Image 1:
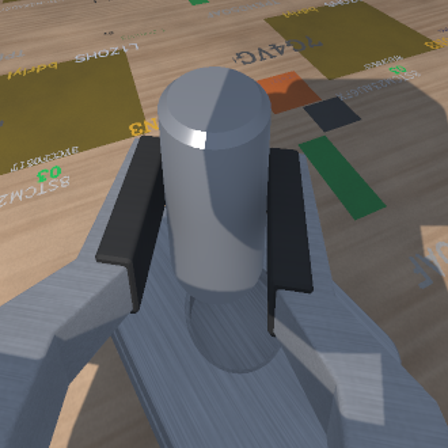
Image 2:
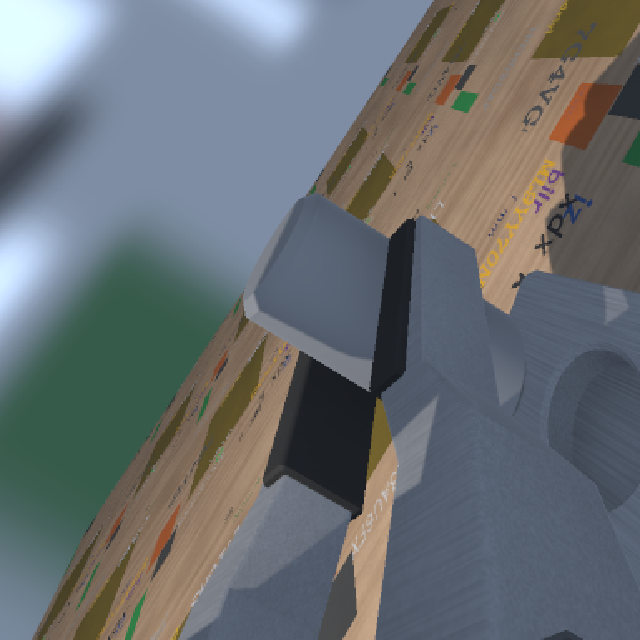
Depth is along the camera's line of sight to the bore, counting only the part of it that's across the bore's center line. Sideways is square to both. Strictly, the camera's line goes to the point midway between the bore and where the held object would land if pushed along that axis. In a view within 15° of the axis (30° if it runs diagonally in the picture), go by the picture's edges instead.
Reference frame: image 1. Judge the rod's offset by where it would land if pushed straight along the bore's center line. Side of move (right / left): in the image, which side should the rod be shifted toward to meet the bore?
Right
